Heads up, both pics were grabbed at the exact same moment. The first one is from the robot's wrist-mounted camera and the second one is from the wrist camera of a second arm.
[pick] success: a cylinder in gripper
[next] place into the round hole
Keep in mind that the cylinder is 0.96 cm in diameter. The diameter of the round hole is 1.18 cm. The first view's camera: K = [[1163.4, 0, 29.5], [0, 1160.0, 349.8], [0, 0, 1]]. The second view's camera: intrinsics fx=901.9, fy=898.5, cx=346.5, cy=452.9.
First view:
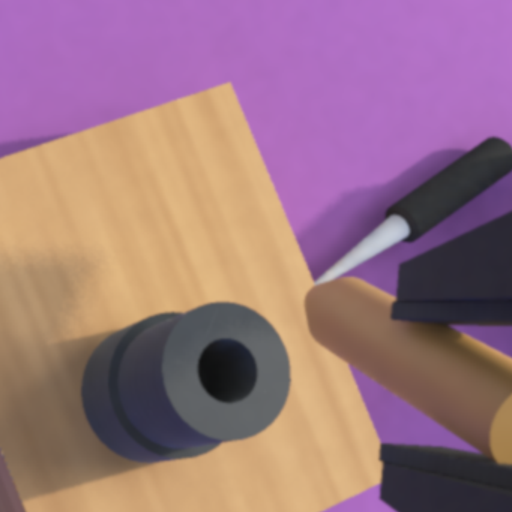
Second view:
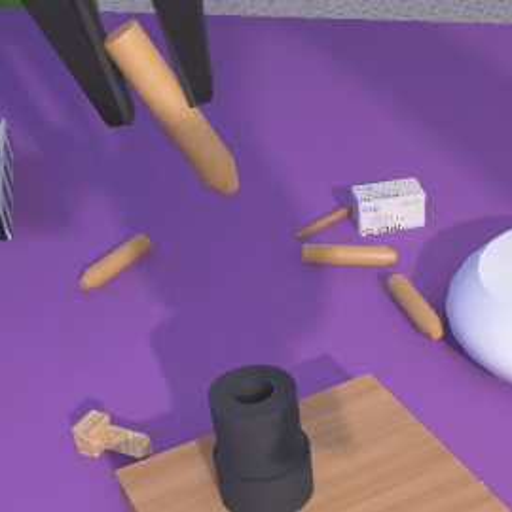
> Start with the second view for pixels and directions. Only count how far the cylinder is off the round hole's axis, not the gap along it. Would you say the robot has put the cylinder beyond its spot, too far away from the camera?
Yes
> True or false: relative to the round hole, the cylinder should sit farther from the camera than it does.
False
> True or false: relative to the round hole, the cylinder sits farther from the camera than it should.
True
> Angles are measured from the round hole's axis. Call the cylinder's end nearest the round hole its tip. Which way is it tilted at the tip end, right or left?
right
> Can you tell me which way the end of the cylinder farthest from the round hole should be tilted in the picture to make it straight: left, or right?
Right
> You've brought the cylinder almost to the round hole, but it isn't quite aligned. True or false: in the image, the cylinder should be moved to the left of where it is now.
True
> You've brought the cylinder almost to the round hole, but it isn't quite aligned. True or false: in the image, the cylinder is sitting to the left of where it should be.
False
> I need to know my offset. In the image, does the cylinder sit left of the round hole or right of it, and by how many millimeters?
Right of it, 2.5 mm
